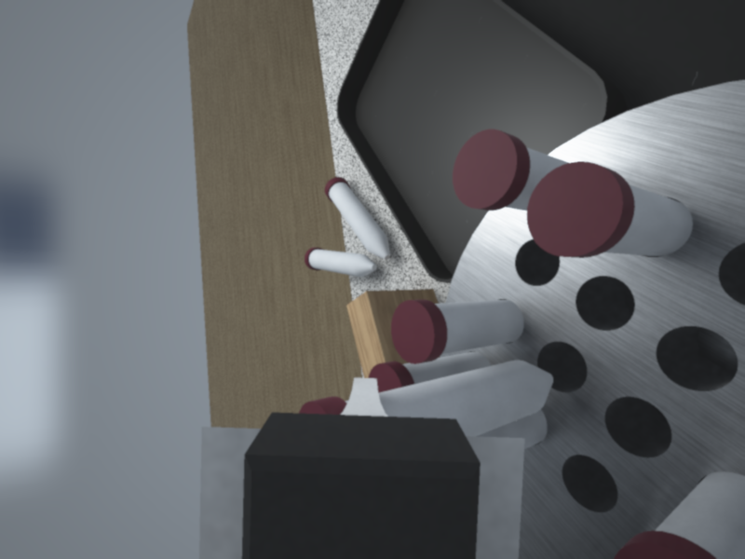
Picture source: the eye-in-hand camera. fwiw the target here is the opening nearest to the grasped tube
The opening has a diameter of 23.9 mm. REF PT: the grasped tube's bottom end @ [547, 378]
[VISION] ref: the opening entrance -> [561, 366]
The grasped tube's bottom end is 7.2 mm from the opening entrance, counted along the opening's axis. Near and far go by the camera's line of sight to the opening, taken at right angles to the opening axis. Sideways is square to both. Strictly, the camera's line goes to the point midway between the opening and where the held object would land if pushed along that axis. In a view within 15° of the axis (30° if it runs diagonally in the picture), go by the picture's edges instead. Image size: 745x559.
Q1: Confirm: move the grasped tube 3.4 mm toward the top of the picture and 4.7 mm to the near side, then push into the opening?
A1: Yes. It's already straight, so go ahead.
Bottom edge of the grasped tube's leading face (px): [550, 384]
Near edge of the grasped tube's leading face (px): [552, 377]
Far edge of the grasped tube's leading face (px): [542, 380]
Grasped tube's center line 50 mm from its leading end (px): [478, 400]
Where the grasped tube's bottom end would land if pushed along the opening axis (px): [555, 376]
